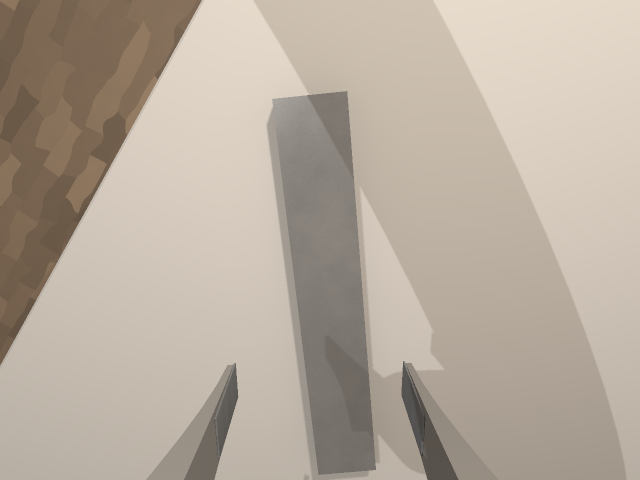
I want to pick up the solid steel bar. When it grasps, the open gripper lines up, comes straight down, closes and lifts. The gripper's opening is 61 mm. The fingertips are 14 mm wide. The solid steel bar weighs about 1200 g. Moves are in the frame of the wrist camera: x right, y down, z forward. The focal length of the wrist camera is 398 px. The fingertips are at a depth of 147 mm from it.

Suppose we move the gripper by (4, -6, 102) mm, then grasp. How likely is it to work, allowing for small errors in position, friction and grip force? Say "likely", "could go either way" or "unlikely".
unlikely
